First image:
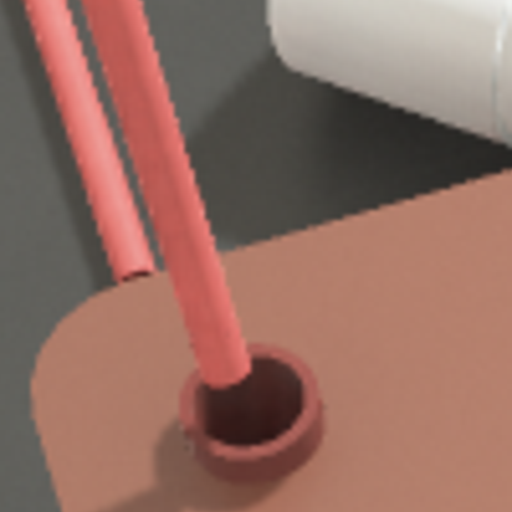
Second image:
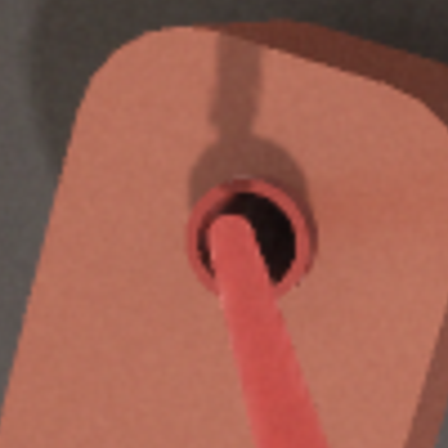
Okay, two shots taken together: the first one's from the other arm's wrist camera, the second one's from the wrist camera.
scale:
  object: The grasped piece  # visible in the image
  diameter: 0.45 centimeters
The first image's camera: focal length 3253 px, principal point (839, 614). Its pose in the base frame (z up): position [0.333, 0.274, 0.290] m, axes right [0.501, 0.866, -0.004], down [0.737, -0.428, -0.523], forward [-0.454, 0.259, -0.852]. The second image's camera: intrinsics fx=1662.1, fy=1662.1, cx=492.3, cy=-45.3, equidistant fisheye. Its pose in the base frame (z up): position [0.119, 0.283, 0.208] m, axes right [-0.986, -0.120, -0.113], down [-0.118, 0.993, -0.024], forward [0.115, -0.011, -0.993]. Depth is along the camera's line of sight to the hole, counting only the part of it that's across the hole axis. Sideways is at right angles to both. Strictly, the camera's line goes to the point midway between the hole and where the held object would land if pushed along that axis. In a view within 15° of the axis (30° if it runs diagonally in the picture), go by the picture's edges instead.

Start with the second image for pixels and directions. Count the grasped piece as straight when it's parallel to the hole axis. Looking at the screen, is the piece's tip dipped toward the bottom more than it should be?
No
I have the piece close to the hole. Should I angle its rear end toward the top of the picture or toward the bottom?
Top
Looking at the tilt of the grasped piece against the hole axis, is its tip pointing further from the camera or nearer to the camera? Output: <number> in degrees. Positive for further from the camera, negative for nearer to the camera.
14
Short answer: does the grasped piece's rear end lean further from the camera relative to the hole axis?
no
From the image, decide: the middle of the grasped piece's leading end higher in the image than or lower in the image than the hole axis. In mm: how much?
higher, 1 mm
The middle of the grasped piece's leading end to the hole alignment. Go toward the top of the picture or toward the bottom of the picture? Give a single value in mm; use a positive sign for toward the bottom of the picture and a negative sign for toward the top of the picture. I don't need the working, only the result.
1
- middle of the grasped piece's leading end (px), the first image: (225, 371)
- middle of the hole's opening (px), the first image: (248, 400)
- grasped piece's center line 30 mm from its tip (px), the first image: (135, 79)
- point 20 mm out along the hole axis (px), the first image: (211, 264)
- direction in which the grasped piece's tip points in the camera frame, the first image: [0.13, 0.76, 0.64]
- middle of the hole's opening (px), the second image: (246, 242)
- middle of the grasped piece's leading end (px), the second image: (230, 237)
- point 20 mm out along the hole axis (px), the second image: (187, 275)
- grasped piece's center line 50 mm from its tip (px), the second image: (279, 407)
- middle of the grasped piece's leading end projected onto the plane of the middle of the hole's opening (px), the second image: (245, 229)
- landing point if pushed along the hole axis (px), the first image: (236, 408)
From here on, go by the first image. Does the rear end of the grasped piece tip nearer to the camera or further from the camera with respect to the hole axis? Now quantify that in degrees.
further, 20°
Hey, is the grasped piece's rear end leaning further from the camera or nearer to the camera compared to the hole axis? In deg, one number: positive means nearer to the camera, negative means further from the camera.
-20
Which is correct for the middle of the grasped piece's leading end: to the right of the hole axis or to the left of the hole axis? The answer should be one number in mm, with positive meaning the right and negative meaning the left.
-1
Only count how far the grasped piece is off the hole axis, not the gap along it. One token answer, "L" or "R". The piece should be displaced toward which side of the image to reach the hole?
R
